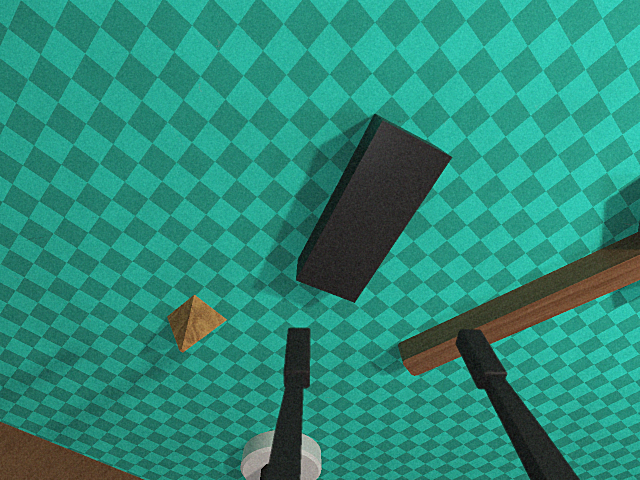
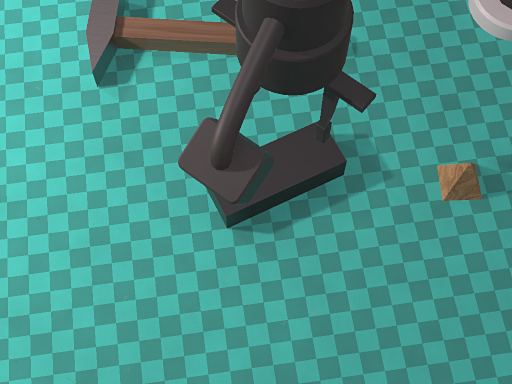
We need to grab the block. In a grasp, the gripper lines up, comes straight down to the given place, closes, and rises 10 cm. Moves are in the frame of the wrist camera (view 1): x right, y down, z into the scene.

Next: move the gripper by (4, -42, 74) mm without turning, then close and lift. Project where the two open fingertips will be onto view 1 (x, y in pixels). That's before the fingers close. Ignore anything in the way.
(320, 232) and (414, 234)

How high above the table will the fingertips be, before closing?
37 mm

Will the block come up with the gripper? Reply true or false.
false

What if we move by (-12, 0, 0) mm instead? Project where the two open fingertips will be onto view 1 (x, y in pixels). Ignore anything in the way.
(279, 335) and (425, 336)

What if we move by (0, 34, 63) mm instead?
(313, 361) and (412, 362)

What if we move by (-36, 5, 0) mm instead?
(220, 347) and (367, 348)

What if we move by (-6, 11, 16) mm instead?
(297, 349) and (427, 350)

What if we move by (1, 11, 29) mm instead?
(314, 339) and (435, 341)

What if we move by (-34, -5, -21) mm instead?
(208, 338) and (382, 340)

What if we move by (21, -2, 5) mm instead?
(362, 327) and (503, 328)
